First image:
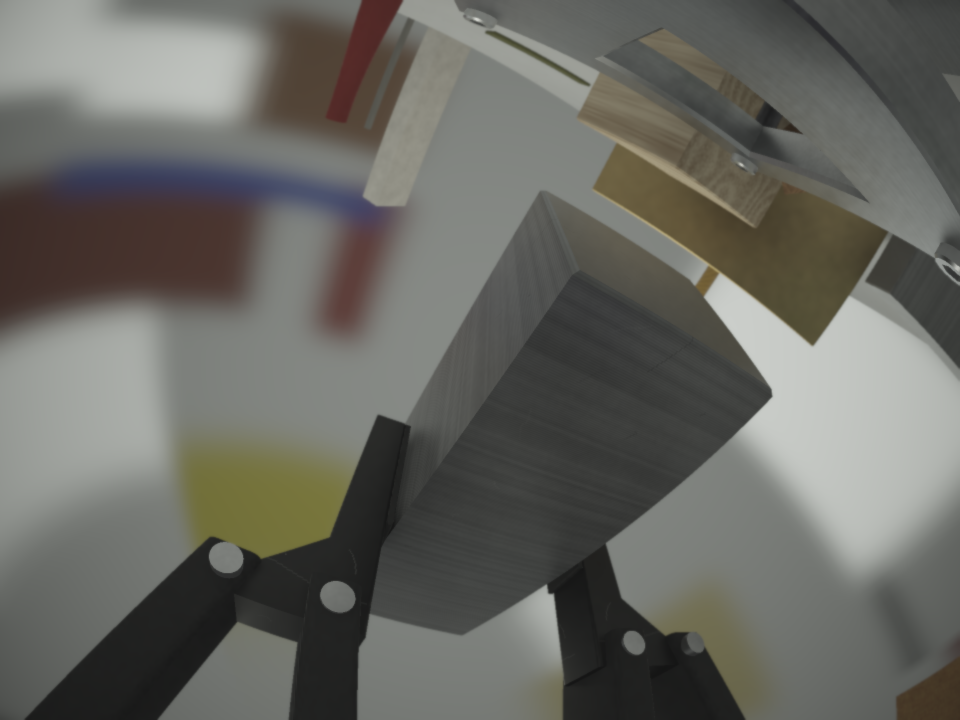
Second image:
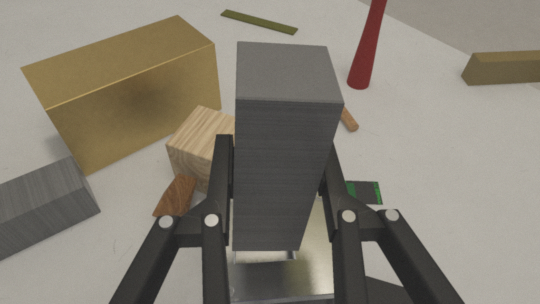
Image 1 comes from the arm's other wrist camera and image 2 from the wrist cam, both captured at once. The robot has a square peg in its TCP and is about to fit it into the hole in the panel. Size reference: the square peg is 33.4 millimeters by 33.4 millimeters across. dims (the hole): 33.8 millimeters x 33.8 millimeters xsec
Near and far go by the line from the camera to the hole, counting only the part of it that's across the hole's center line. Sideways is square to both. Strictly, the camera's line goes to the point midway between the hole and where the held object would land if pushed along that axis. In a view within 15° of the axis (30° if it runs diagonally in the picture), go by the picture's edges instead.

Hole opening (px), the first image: (721, 111)
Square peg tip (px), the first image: (653, 275)
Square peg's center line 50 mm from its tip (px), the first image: (487, 480)
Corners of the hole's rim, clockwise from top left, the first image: (600, 60), (666, 33), (862, 197), (747, 155)
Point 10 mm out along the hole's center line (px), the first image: (692, 165)
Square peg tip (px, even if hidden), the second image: (264, 222)
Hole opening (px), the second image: (262, 233)
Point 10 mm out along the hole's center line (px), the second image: (262, 225)
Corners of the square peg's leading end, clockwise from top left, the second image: (234, 197), (291, 198), (297, 250), (233, 250)
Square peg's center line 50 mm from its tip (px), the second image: (273, 159)
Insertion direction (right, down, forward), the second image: [-0.02, 0.66, 0.75]
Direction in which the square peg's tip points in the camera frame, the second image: [-0.09, 0.69, 0.72]
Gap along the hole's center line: 26.8 mm
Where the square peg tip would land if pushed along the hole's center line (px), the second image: (263, 245)
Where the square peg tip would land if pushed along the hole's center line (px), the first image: (746, 114)

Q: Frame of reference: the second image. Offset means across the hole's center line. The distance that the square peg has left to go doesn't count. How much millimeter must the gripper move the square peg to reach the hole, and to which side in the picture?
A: 0.7 mm to the left

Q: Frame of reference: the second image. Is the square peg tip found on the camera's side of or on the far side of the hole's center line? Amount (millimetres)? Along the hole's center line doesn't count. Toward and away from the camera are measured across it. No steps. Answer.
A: Camera's side, 7.7 mm

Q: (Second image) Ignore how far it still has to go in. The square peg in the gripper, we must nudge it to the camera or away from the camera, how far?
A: Away from the camera, 7.7 mm.

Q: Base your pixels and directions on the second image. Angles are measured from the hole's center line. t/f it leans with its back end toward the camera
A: false

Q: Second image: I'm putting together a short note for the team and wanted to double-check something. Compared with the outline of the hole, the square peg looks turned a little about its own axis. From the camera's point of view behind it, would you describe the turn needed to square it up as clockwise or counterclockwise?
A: Counterclockwise

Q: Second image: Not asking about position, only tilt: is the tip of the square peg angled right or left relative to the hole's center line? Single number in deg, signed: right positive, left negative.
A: -3.8

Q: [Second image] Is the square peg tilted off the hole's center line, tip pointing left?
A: Yes
